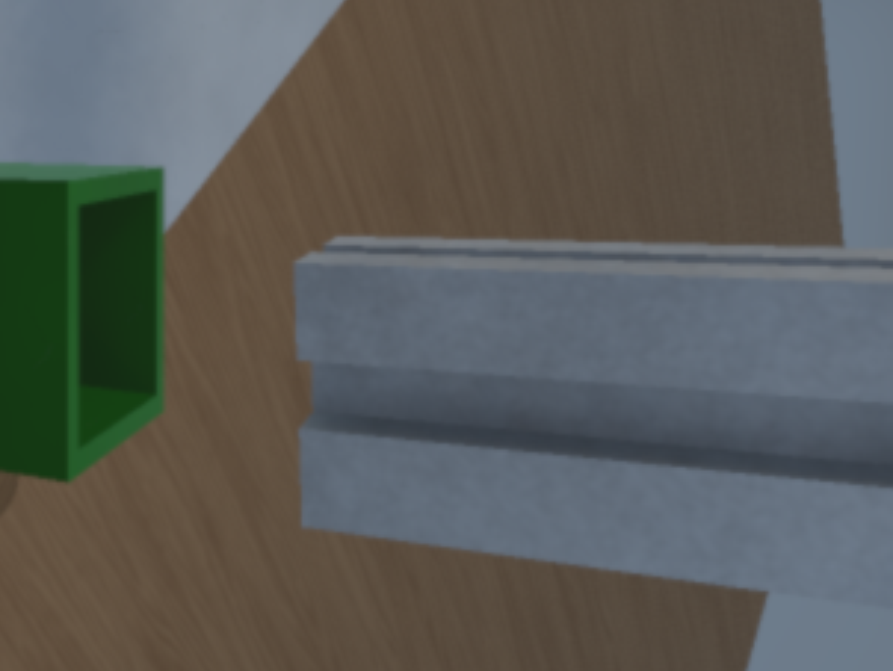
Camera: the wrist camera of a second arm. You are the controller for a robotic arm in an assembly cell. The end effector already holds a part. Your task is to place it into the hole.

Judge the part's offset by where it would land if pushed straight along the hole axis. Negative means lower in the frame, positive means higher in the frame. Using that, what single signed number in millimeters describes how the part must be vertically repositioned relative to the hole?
+3.4 mm

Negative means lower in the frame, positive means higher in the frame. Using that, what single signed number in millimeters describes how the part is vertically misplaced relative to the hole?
-3.4 mm

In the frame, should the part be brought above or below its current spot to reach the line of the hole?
Above

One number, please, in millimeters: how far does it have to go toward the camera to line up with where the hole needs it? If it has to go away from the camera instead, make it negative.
-2.5 mm

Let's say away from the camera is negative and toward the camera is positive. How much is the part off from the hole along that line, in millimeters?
+2.5 mm

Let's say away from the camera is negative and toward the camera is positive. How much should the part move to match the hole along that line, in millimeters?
-2.5 mm

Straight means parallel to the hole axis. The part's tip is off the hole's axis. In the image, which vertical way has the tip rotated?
Down

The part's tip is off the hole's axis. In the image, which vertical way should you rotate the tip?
Up
